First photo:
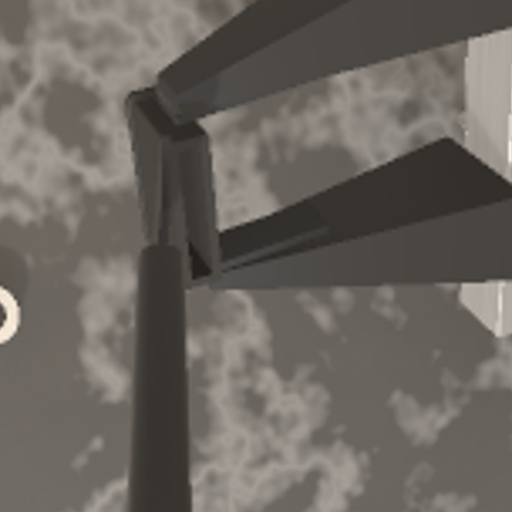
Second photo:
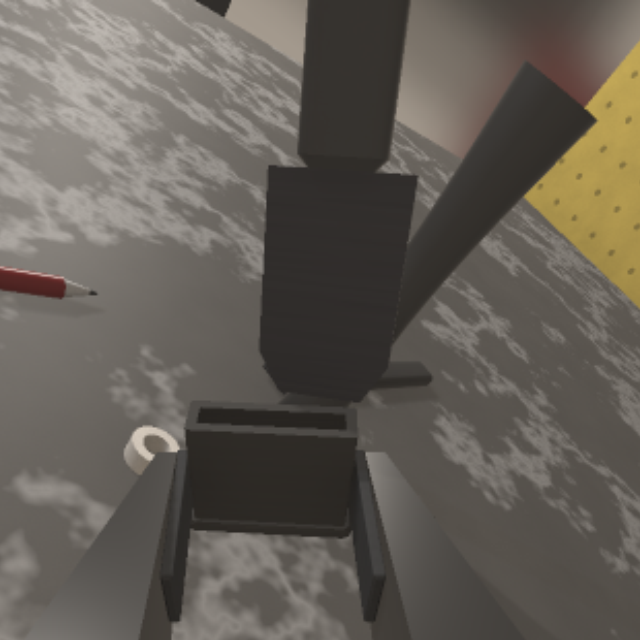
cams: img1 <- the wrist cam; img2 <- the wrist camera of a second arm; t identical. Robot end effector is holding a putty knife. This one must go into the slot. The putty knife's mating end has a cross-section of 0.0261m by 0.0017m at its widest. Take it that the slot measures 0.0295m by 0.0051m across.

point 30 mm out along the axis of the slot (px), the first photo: (242, 279)
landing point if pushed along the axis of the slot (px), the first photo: (159, 183)
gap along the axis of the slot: 1 mm
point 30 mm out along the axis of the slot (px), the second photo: (274, 273)
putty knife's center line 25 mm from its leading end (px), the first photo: (159, 239)
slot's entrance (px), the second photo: (271, 418)
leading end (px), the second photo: (318, 396)
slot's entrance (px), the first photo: (196, 216)
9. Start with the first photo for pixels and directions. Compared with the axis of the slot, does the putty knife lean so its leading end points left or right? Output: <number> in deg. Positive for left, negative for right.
-16.7
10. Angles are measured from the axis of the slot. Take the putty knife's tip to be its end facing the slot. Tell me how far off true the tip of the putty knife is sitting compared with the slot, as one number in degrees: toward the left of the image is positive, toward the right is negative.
-16.7°
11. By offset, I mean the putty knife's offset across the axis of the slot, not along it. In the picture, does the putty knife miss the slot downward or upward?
It misses upward in the picture.
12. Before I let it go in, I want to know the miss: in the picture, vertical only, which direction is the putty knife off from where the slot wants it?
Up
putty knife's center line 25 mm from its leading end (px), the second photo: (331, 268)
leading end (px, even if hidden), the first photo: (160, 184)
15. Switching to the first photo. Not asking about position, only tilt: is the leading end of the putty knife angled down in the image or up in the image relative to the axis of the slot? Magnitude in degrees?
0.4° up
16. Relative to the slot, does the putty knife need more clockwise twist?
No.
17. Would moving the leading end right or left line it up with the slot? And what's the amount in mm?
8 mm right
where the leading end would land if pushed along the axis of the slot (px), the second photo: (318, 398)
